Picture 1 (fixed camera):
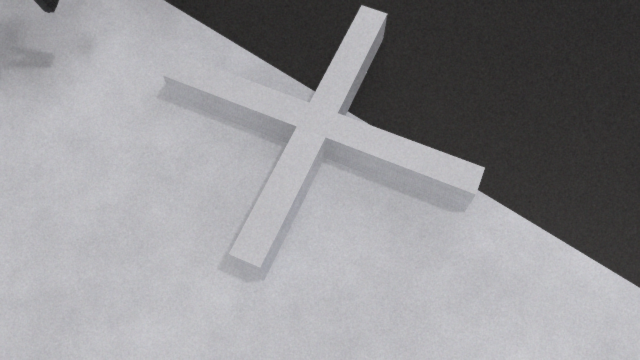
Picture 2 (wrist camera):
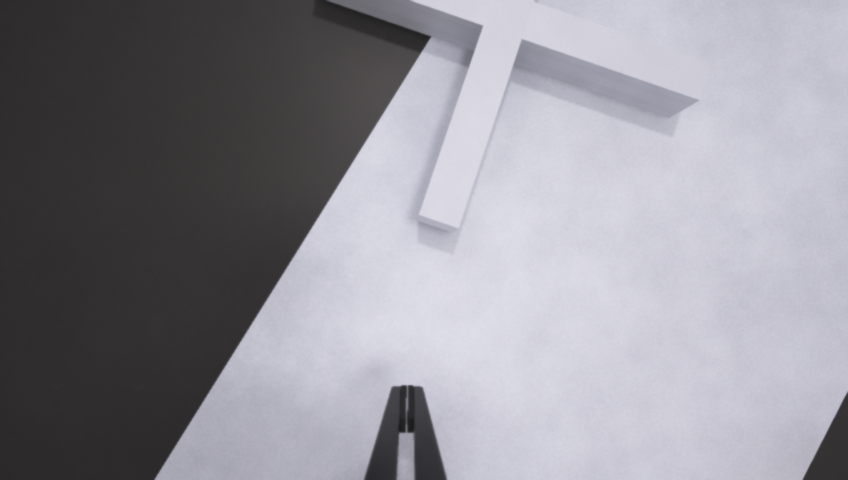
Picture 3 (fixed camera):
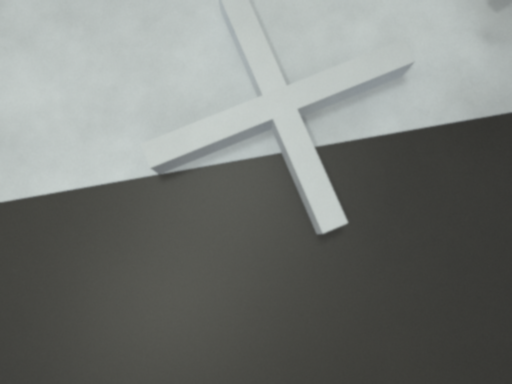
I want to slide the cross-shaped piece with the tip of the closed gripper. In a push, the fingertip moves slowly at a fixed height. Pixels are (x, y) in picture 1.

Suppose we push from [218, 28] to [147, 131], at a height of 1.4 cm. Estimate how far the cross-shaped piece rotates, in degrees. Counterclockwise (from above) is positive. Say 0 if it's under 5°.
27
